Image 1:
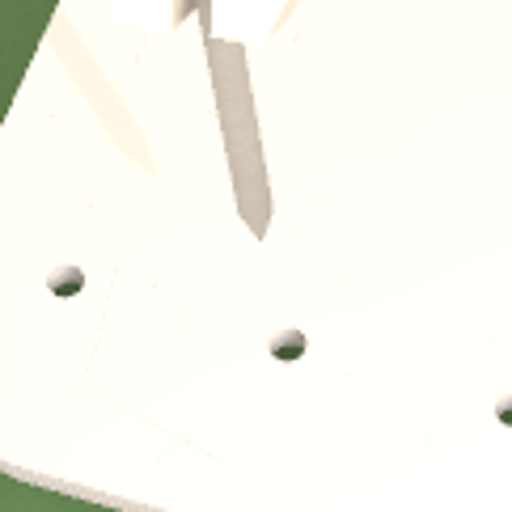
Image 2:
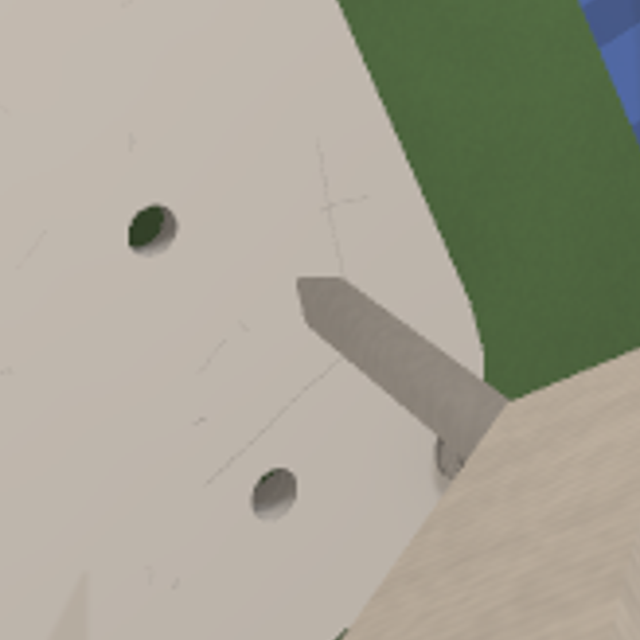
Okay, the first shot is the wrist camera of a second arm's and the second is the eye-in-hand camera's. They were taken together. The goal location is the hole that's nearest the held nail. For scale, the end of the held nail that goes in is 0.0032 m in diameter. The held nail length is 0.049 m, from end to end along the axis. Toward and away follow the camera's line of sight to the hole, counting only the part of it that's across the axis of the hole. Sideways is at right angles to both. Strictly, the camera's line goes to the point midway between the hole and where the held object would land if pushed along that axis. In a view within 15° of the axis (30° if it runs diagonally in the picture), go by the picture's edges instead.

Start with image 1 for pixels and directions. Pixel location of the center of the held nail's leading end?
(261, 238)

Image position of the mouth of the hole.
(287, 344)

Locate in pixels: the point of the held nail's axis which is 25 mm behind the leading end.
(229, 72)

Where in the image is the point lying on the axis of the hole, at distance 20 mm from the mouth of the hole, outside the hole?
(271, 239)

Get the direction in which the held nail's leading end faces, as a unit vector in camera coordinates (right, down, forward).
[0.05, 0.49, 0.87]

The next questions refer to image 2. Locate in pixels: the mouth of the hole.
(152, 230)

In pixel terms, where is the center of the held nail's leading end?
(299, 281)

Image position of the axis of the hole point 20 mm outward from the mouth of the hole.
(247, 291)

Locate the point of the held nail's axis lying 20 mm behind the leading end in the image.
(442, 393)

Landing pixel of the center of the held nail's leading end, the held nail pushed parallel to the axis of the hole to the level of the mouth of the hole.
(178, 211)

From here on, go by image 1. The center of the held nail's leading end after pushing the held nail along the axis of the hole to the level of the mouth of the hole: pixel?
(281, 364)

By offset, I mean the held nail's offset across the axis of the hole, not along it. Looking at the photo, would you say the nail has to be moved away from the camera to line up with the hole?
Yes

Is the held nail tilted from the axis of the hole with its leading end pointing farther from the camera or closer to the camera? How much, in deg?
Closer, 3°

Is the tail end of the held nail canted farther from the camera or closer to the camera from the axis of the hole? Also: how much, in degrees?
Farther, 3°

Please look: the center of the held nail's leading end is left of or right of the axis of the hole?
Left

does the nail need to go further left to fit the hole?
no

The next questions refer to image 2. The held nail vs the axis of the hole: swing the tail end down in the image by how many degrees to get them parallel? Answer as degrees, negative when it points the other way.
-3

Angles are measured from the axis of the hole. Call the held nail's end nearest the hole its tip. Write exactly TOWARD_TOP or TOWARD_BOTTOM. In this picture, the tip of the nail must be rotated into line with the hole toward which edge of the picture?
TOWARD_BOTTOM
